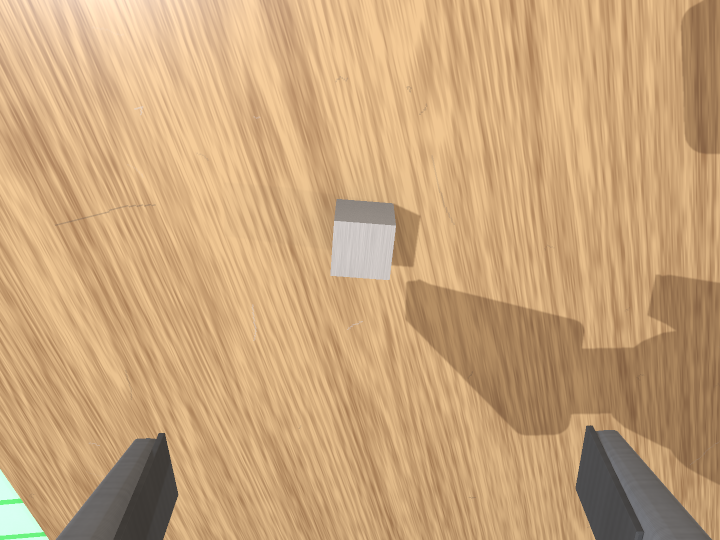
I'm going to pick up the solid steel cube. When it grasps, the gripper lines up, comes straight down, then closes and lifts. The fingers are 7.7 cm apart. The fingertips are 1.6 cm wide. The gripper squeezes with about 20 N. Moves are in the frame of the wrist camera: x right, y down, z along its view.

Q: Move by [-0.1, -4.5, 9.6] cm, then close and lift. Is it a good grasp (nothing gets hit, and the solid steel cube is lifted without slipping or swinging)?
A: Yes

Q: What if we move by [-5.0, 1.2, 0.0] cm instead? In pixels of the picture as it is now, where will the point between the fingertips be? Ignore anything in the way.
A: [108, 524]
